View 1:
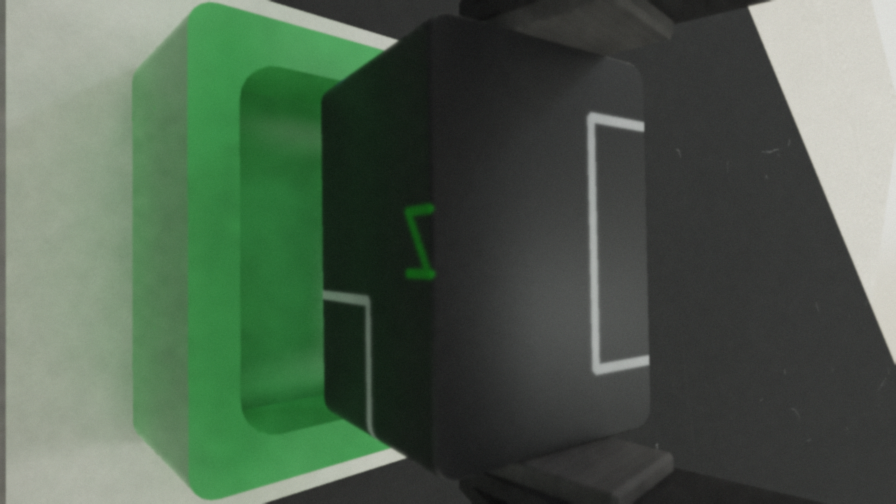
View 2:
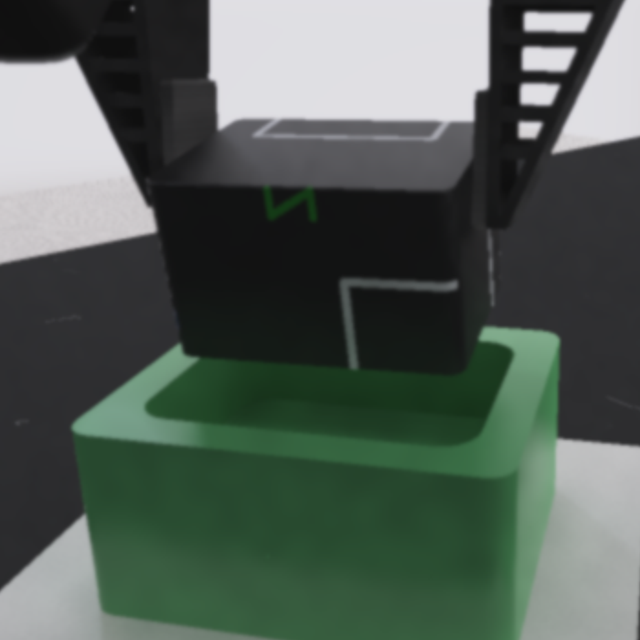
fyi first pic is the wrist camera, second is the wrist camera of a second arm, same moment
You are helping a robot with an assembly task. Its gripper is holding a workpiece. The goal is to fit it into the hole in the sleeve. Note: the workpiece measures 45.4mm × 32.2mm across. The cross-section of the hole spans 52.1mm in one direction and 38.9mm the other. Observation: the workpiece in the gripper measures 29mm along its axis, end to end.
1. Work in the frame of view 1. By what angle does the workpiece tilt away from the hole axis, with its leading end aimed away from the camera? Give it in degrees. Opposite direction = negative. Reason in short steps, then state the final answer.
If it were straight, the workpiece would be seen about 39° from end-on
It's seen about 31° from end-on
Its tail end leans 39 - 31 = 8° closer to the camera, so its leading end points farther from the camera
Answer: 8

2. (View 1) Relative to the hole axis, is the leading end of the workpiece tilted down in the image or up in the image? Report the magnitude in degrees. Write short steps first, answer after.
Leading end at (422, 249)
20 mm back along its center line: (505, 246)
If it were straight, that would be at (521, 248)
The difference has a component of 2.5 px up in the image
At about 8.03 px/mm, that's 2.5 / 8.03 = 0.3 mm
Its tail end leans asin(0.3 / 20) = 1° that way, so its leading end points down in the image
Answer: Down, 1 degree

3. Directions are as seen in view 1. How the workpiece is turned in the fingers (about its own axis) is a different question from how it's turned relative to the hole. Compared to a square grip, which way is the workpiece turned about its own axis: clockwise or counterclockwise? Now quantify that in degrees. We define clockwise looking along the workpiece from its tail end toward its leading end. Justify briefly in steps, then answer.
Across its leading end, its midline runs from (420, 102) to (424, 398)
Square in the fingers, that would run from (420, 102) to (424, 398)
So it's rolled about 0°
Answer: 0 degrees

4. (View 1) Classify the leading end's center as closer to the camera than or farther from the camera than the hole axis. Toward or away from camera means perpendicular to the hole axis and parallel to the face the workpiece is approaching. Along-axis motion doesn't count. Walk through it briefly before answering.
View 1: leading end at (422, 249), hole at (362, 249)
View 2: leading end at (350, 316), hole at (341, 376)
Let g be the gap along the axis, d the offset away from view 1's camera, and s the offset downward in view 1
s ≈ 0.1 mm
In view 1 it looks 9.0 mm out along the axis: 0.54 g + 0.84 d = 9.0
In view 2 it looks 9.7 mm out along the axis: 0.91 g + 0.38 d - 0.15 s = 9.7
Solving: g = 8.5 mm, d = 5.3 mm
Answer: Farther
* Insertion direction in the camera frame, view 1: [-0.66, 0.01, 0.75]
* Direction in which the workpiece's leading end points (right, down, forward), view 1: [-0.55, 0.02, 0.83]
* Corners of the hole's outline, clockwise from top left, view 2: (128, 415), (244, 322), (519, 343), (474, 450)
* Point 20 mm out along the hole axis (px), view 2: (335, 258)
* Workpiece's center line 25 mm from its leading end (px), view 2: (333, 171)
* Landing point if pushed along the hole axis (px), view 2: (352, 363)
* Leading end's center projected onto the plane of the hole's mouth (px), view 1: (390, 249)
